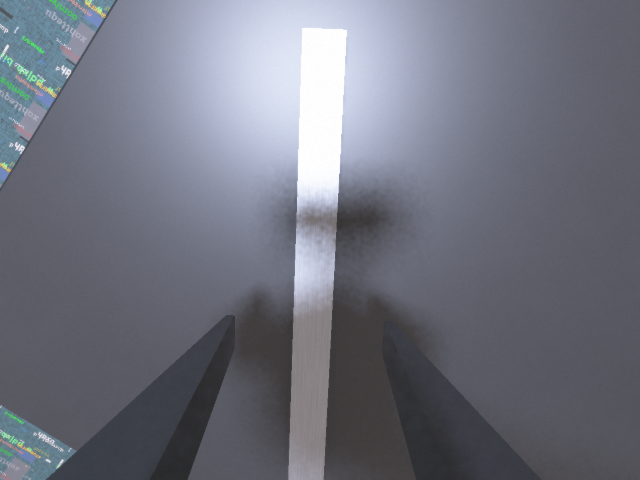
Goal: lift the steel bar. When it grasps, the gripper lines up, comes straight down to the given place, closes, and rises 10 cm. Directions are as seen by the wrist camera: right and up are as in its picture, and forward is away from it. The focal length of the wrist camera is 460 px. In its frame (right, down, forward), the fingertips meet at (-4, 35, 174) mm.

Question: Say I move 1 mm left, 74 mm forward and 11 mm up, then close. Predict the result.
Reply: It's held firmly, and lifts cleanly.

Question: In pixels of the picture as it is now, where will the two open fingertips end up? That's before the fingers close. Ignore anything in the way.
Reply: (258, 282) and (362, 286)
